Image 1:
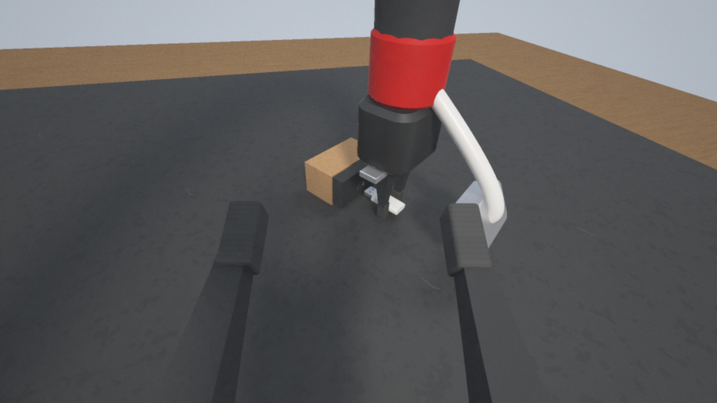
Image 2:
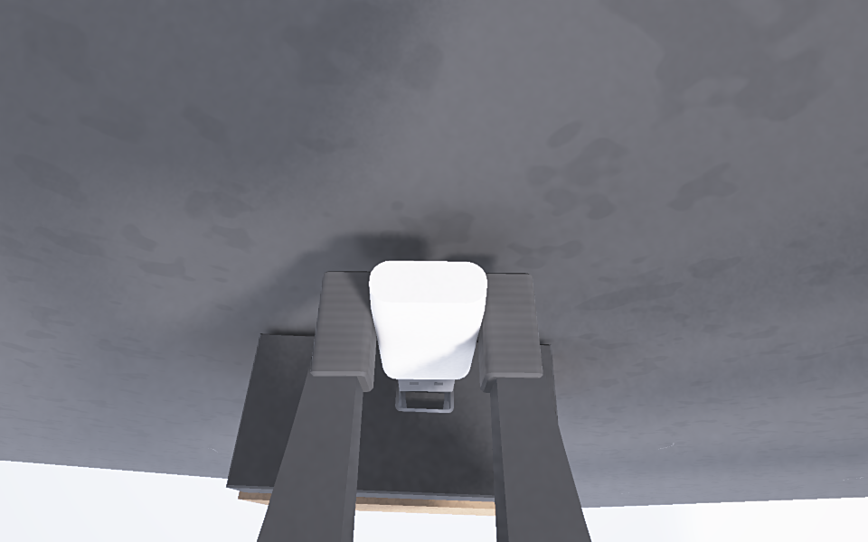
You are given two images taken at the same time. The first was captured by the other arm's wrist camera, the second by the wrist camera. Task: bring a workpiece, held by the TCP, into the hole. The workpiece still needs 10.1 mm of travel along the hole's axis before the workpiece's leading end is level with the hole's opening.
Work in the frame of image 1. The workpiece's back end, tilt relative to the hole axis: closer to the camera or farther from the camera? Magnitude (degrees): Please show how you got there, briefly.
If it were straight, the workpiece would be seen about 63° from end-on
It's seen about 64° from end-on
Its back end leans 64 - 63 = 1° farther from the camera, so its tip points closer to the camera
Answer: farther, 1 deg
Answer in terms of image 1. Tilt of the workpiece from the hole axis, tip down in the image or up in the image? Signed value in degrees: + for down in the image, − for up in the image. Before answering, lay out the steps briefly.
Tip at (367, 189)
30 mm back along its center line: (388, 202)
If it were straight, that would be at (388, 201)
The difference has a component of 0.8 px down in the image
At about 0.92 px/mm, that's 0.8 / 0.92 = 0.9 mm
Its back end leans asin(0.9 / 30) = 2° that way, so its tip points up in the image
Answer: -2
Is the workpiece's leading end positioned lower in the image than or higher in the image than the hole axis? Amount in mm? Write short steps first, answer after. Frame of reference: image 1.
Tip at (367, 189), hole at (360, 185)
Gap along the axis ≈ 10.1 mm
Pushed straight in, it lands at (360, 186)
Its miss has a component of 0.9 px down in the image
Scale that way ≈ 0.87 px/mm
Offset = 0.9 / 0.87 = 1.0 mm
Answer: lower, 1.0 mm
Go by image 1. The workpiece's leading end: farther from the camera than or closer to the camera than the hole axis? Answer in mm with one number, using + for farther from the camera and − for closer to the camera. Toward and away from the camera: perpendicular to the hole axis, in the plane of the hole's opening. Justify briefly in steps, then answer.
Image 1: tip at (367, 189), hole at (360, 185)
Image 2: tip at (426, 381), hole at (424, 398)
Let g be the gap along the axis, d the offset away from image 1's camera, and s the offset downward in image 1
s ≈ 1.0 mm
In image 1 it looks 9.1 mm out along the axis: 0.88 g + 0.48 d = 9.1
In image 2 it looks 0.3 mm across the axis (right is positive): -0.69 d + 0.72 s = 0.3
Solving: g = 10.0 mm, d = 0.6 mm
Answer: 0.6
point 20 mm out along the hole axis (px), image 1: (374, 192)
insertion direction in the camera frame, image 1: [-0.77, -0.44, 0.46]
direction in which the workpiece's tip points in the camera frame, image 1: [-0.76, -0.47, 0.44]
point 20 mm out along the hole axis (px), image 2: (424, 373)
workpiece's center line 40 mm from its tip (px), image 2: (427, 299)
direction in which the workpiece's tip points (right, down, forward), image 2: [-0.02, 0.52, 0.85]
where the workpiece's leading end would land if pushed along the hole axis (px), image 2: (426, 393)
